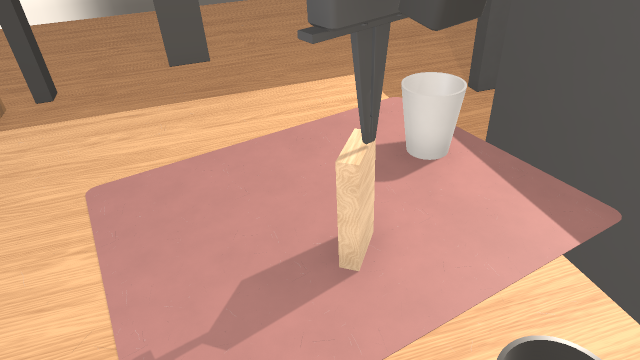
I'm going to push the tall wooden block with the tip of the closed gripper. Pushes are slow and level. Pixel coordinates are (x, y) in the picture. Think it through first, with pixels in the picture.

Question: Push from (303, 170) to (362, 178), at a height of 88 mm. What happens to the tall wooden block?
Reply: Center of mass: (356, 201)
The push is 88 mm up, and the edge of the base is 10 mm past the center of mass.
Tipping takes table friction over about 0.1, and most tables have more.
Answer: It starts to tip over.
